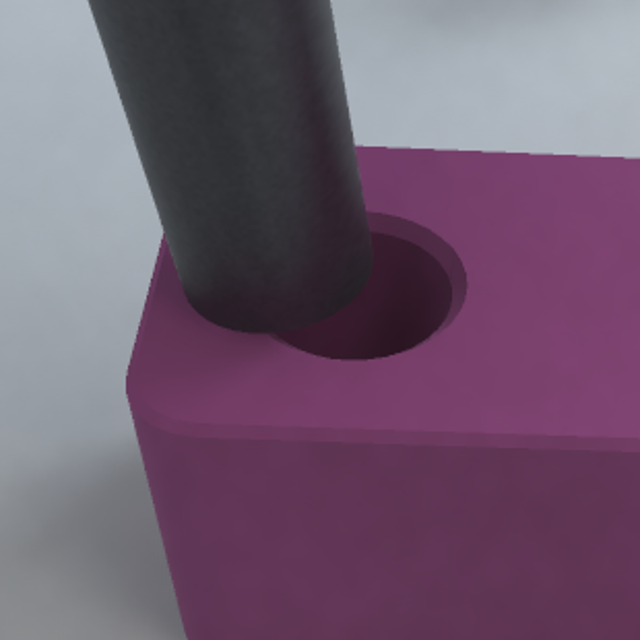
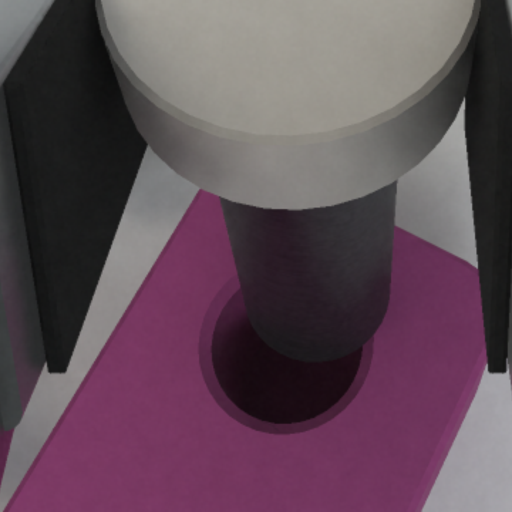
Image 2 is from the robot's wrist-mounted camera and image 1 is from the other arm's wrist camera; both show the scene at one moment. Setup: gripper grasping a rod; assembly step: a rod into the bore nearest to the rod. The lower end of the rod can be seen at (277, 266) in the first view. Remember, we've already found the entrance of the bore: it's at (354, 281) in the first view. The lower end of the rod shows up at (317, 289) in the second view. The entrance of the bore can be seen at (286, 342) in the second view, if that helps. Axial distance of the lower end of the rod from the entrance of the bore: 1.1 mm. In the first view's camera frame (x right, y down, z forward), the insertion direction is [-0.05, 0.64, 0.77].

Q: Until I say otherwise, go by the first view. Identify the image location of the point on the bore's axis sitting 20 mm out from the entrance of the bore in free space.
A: (346, 87)

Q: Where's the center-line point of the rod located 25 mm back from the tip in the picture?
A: (215, 13)

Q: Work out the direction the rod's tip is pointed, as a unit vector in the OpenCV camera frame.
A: [0.05, 0.62, 0.78]

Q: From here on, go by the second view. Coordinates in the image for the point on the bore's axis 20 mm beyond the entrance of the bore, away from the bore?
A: (270, 302)

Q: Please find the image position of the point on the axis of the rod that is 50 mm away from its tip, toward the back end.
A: (300, 83)

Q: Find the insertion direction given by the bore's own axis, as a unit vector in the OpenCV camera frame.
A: [0.00, 0.46, 0.89]

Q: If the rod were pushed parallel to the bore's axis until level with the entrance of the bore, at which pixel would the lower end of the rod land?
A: (317, 291)

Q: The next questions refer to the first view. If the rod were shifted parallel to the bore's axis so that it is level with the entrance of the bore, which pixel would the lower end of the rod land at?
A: (278, 275)

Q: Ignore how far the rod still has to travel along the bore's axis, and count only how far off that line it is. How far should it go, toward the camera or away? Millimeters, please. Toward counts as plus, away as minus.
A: +1.4 mm

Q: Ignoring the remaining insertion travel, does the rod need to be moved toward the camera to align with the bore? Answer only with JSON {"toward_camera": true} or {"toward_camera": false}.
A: {"toward_camera": true}

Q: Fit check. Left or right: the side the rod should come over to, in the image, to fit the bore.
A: Right

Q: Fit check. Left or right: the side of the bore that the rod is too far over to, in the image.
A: Left

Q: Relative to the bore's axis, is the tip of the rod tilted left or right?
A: right

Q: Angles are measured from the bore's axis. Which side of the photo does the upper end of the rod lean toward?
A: The left.

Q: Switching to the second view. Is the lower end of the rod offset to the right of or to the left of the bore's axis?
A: right
